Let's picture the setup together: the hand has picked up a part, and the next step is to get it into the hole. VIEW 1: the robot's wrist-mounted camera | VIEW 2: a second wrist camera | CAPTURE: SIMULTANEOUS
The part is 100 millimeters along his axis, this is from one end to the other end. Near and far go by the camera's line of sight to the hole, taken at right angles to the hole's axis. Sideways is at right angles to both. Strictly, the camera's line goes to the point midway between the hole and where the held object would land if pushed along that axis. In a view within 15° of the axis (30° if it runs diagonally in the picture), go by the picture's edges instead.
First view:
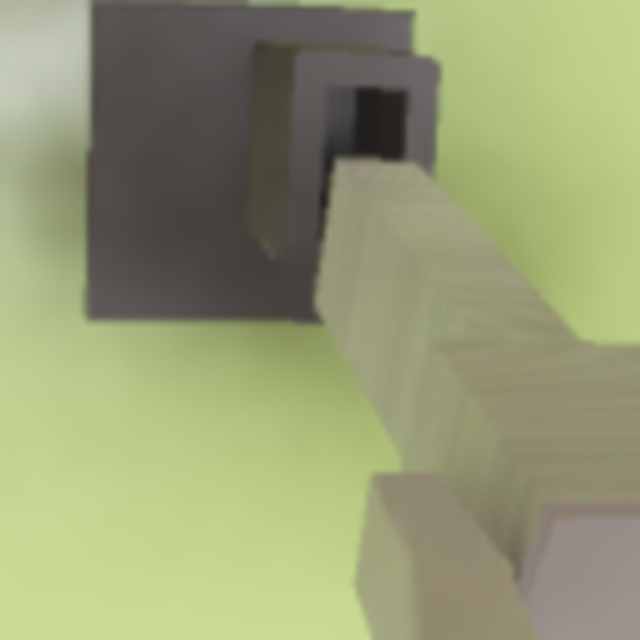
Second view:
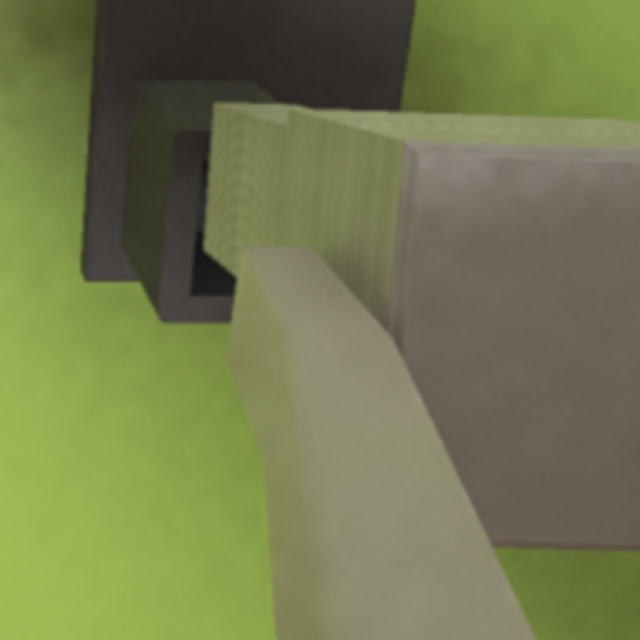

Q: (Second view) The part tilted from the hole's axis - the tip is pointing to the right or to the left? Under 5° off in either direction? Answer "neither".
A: neither
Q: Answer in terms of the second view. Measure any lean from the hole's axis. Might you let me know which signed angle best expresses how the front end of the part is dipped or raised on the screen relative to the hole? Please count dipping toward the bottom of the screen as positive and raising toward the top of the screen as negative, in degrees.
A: +11°
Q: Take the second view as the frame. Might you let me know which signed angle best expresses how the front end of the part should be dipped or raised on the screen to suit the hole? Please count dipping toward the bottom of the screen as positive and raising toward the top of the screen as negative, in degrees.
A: -11°
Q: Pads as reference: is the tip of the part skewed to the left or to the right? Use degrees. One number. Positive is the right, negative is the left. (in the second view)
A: +2
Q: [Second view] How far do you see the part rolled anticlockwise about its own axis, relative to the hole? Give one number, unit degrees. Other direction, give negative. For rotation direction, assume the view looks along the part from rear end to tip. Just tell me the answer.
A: -2
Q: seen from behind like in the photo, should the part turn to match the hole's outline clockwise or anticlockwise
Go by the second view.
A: anticlockwise
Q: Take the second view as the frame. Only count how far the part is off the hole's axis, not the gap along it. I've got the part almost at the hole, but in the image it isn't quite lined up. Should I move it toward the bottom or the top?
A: bottom
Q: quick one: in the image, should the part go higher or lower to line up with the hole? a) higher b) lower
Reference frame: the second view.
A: b
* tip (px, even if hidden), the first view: (363, 232)
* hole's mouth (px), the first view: (363, 165)
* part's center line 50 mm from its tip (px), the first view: (476, 388)
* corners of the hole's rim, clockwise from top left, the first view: (326, 84), (409, 89), (398, 243), (318, 241)
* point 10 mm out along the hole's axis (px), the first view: (382, 175)
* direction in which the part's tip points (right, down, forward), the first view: [-0.05, -0.49, 0.87]
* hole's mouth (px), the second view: (235, 229)
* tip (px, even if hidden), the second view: (246, 177)
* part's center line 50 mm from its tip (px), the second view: (362, 236)
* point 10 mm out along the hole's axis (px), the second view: (253, 252)
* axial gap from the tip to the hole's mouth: 2.4 mm
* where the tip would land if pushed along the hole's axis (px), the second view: (242, 172)
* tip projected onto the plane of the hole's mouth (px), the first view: (358, 229)
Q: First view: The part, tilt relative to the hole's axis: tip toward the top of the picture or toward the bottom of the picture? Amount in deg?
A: up, 9°
